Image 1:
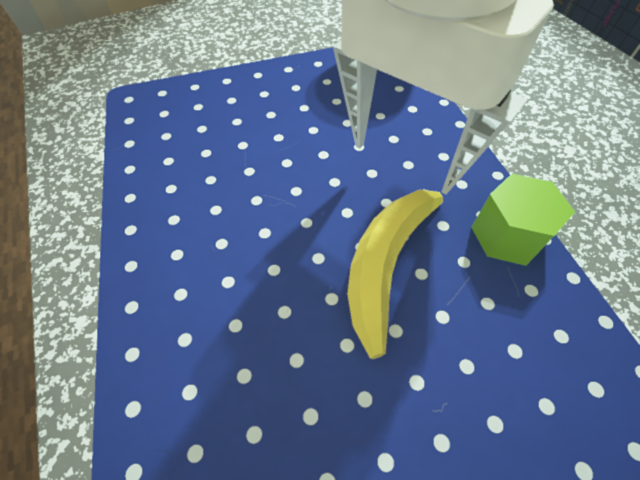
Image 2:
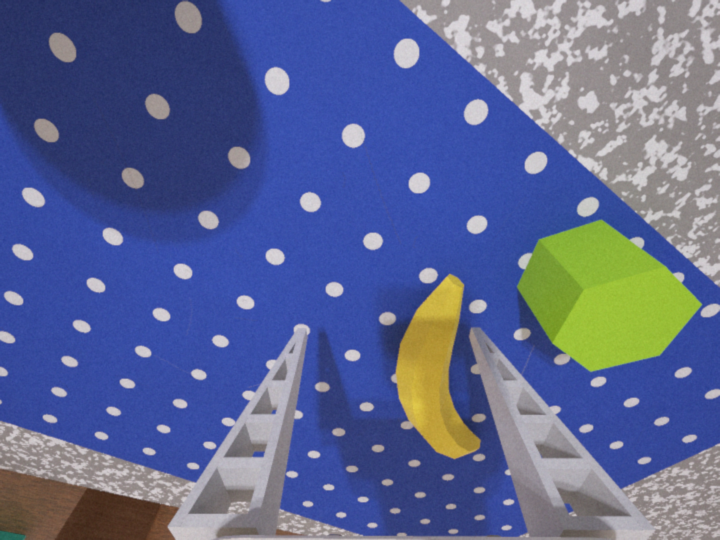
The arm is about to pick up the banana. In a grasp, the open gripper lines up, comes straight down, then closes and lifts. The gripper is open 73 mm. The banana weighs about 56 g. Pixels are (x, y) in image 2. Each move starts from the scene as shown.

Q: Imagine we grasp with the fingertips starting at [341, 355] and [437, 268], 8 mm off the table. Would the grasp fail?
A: Yes

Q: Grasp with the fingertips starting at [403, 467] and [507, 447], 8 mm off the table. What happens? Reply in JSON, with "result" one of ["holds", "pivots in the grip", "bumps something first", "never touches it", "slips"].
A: {"result": "never touches it"}

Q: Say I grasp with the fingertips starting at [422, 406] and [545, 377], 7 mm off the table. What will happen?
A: A finger hits the banana on the way in.

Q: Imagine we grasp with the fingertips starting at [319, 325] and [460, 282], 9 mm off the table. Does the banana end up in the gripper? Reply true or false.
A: false
